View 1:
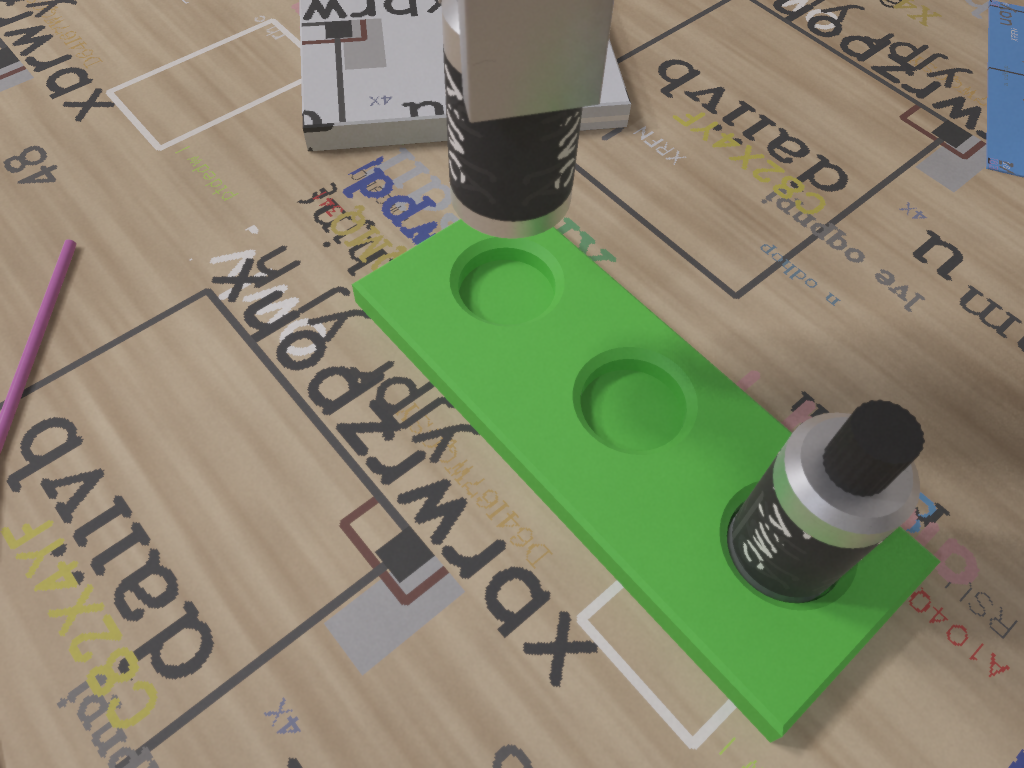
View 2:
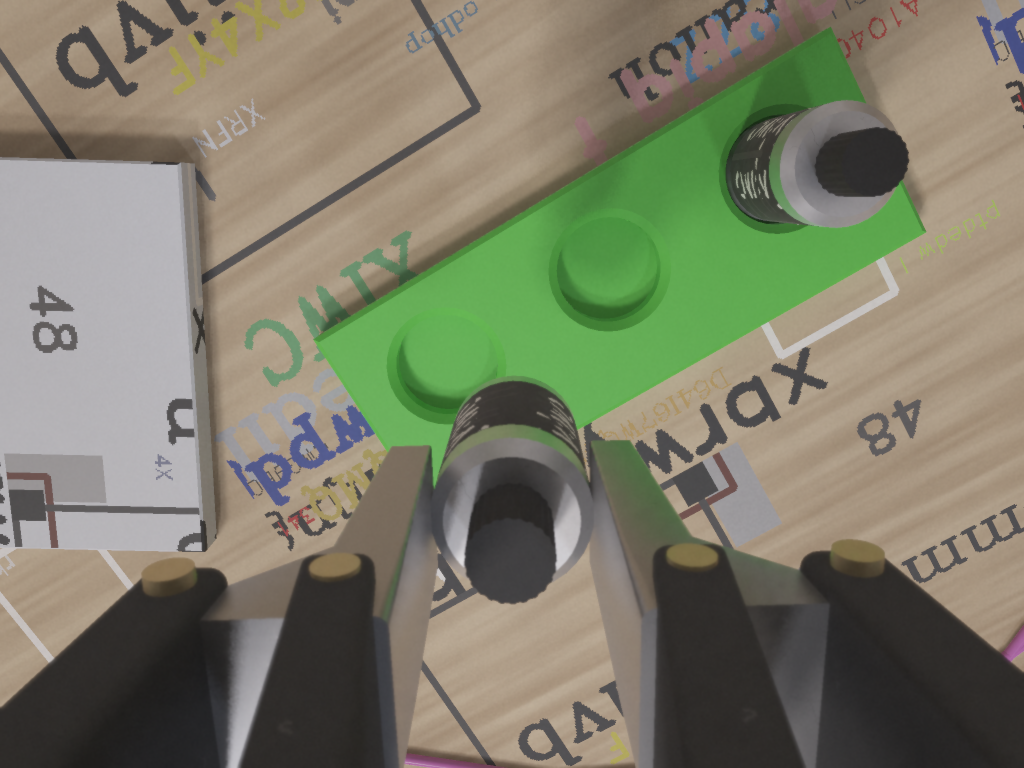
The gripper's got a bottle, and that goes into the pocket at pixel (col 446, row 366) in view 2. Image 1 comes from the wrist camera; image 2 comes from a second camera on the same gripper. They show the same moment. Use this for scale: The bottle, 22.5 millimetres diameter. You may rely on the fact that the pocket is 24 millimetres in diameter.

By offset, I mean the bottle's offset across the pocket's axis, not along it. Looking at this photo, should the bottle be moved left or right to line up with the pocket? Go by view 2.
It should be moved left.
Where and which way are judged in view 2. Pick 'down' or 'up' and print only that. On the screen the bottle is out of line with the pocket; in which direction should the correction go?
up
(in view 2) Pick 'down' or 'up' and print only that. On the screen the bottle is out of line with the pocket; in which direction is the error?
down
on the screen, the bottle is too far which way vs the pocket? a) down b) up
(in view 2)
a
